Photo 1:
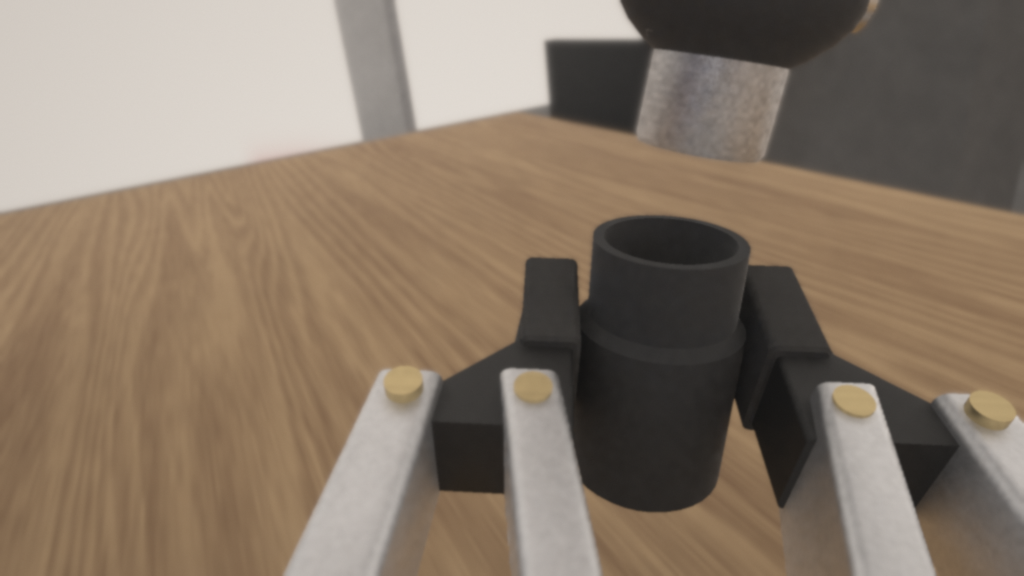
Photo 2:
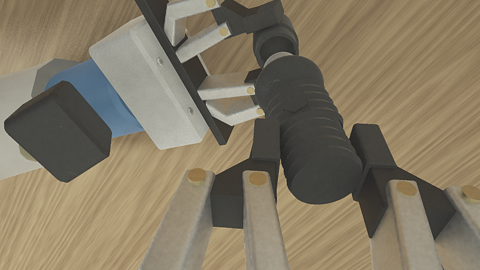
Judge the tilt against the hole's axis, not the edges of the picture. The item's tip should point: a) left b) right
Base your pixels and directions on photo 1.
b
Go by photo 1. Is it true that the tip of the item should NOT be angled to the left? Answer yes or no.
yes
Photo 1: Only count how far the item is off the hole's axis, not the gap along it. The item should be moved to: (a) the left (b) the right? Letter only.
a
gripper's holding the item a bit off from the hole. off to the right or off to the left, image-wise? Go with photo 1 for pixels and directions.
to the right
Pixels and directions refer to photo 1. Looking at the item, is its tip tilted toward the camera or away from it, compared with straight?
toward
